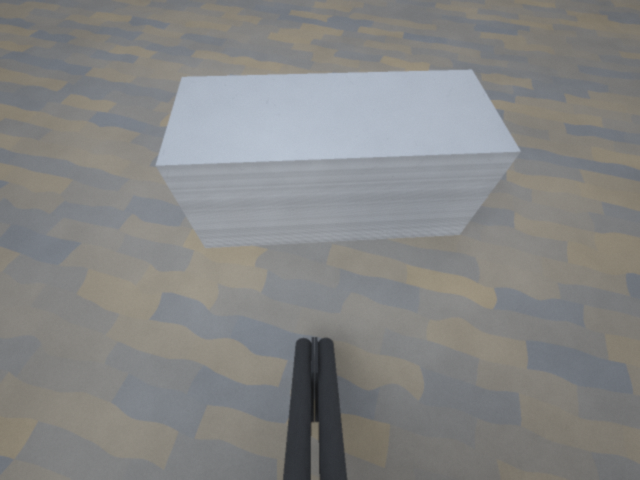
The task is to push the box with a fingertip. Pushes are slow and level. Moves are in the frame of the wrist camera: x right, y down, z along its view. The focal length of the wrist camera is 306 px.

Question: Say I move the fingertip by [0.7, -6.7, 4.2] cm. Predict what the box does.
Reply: It slides along with almost no turn.

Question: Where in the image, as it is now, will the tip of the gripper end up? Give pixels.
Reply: [329, 199]

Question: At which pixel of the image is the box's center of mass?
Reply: [332, 162]

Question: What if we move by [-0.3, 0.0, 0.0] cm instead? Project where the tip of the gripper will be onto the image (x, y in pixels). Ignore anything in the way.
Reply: [307, 360]

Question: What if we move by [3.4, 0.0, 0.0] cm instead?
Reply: [403, 360]
